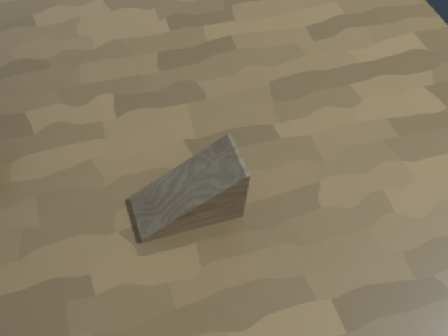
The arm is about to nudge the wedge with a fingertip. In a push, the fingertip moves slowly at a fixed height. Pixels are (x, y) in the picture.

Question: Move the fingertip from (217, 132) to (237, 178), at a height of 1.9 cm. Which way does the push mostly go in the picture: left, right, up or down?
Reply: down

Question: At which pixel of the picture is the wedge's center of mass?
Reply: (200, 191)

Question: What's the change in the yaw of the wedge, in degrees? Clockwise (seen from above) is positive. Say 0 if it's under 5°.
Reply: 38
